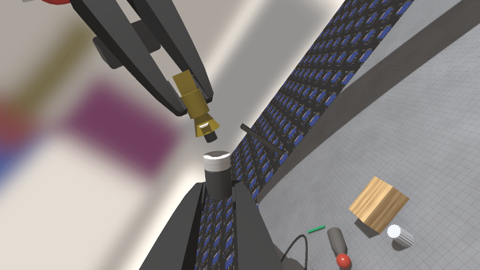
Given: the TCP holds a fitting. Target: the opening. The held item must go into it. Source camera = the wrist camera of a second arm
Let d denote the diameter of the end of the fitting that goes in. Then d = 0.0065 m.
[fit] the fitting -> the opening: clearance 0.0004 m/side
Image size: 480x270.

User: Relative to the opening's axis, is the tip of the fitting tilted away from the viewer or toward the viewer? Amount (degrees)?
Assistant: 0°

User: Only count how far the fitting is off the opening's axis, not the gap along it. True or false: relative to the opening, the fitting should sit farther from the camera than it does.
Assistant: False

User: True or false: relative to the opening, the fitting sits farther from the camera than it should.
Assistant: True

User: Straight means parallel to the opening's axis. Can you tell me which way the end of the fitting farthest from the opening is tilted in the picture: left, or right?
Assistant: Left

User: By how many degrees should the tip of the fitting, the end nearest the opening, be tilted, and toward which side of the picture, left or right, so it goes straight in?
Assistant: 20° to the left

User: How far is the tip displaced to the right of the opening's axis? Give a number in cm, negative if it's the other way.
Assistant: -0.2

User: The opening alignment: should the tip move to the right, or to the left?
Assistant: Right

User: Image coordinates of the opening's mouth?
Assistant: (216, 154)

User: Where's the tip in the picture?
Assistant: (212, 140)

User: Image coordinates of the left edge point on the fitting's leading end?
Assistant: (206, 142)

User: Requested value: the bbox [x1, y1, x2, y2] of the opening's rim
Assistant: [209, 152, 223, 157]

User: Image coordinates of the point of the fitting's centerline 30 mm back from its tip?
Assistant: (188, 89)

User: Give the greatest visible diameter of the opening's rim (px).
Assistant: 13 px

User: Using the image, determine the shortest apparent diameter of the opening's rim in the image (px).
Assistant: 4 px

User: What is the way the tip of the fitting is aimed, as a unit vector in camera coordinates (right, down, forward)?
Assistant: [0.38, 0.88, 0.26]

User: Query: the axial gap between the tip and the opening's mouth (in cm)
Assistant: 0.7 cm

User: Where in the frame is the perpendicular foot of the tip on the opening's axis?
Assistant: (215, 141)

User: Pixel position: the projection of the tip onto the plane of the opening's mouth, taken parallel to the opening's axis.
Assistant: (213, 152)
